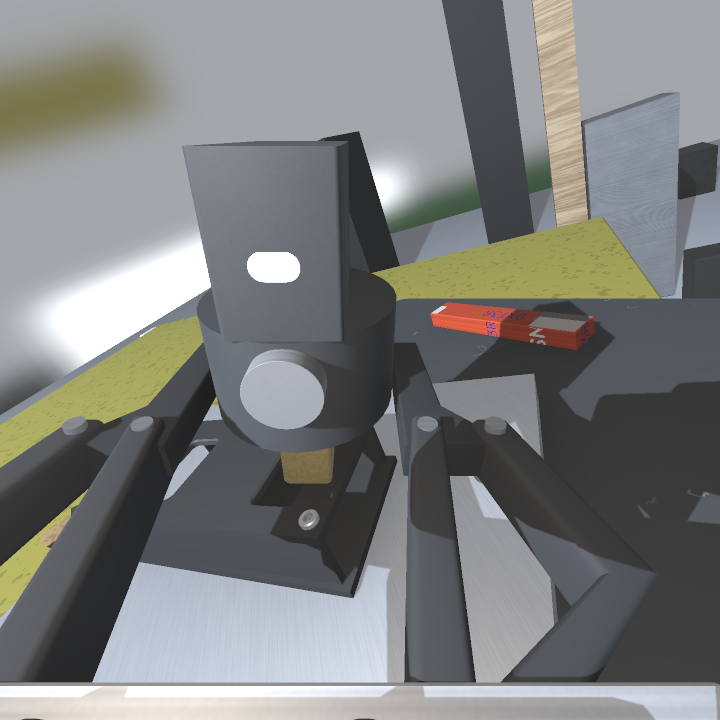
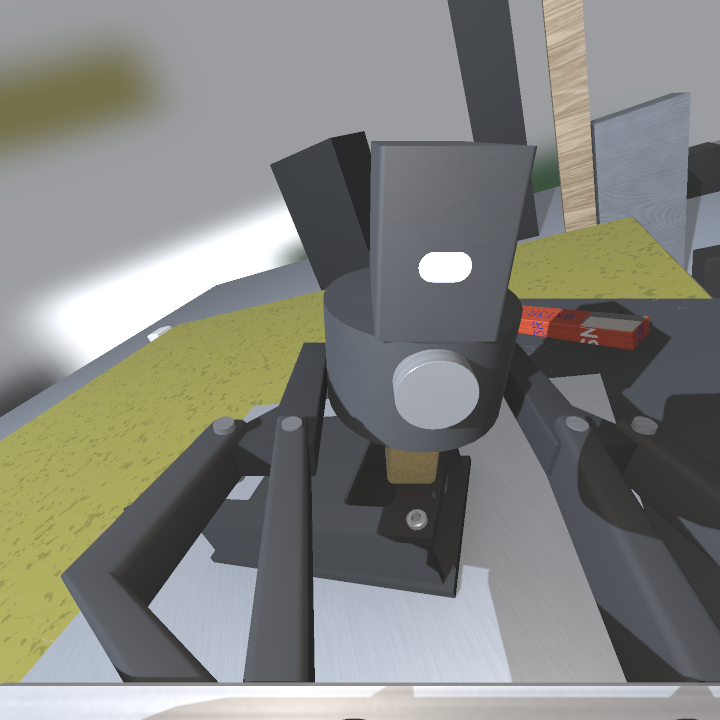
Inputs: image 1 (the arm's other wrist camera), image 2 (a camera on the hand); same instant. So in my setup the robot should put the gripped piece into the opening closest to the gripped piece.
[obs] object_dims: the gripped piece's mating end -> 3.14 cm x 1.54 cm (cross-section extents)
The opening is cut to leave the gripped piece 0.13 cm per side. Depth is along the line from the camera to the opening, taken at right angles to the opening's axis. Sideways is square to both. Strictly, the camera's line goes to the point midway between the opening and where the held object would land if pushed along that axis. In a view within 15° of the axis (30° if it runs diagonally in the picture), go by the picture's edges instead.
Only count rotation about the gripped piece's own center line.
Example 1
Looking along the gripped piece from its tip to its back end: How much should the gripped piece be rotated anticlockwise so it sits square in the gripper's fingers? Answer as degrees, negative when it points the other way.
0
